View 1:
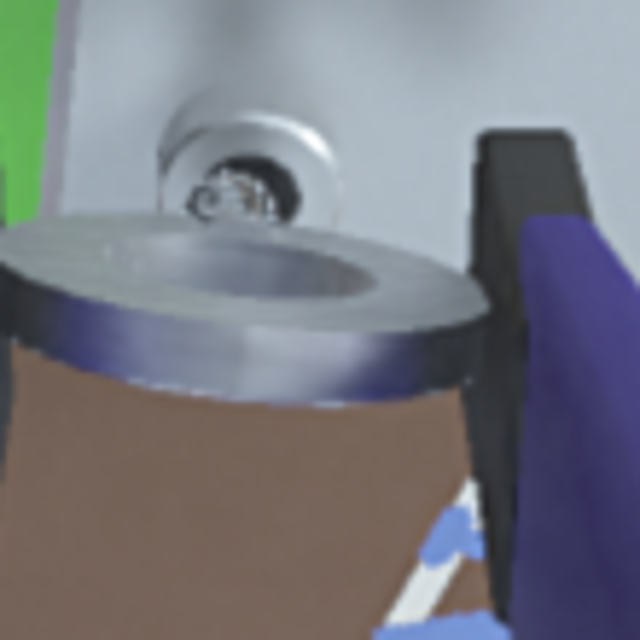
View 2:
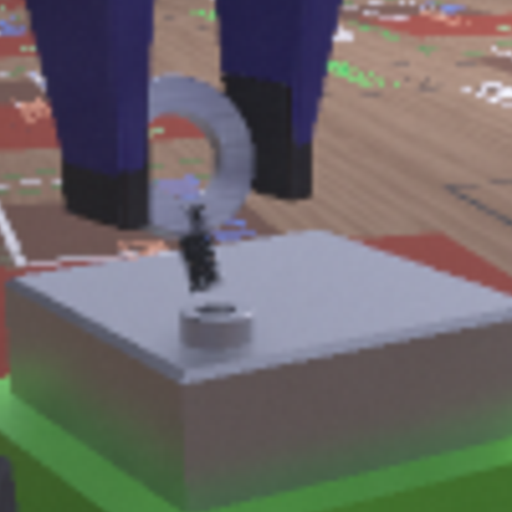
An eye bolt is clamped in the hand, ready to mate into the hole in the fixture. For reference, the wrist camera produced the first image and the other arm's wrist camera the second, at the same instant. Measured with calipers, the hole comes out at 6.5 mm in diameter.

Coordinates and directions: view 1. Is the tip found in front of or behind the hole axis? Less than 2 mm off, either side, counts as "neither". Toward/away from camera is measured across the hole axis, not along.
neither

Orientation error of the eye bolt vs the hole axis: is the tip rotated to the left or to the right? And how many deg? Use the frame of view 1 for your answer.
1 degree left

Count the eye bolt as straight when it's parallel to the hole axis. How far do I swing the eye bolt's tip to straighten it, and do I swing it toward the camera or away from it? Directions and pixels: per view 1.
21°, toward the camera

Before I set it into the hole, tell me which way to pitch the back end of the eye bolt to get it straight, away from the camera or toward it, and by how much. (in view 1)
Away from the camera by 21°
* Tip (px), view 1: (228, 219)
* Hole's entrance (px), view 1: (249, 198)
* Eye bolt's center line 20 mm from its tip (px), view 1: (235, 292)
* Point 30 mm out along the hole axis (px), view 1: (253, 508)
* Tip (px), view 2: (206, 289)
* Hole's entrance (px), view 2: (216, 309)
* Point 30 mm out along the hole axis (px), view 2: (211, 121)
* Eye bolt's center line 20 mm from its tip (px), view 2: (179, 165)
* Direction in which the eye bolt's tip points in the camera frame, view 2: [0.22, 0.98, 0.01]
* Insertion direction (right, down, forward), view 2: [0.00, 0.95, 0.30]
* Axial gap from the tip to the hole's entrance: 3.4 mm
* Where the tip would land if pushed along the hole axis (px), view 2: (207, 310)
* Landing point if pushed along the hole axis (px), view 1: (228, 191)

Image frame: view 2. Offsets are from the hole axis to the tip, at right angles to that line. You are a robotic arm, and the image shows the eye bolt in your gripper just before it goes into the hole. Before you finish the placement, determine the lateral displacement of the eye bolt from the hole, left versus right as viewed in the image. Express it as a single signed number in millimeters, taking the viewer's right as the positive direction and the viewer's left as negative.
-1.4 mm
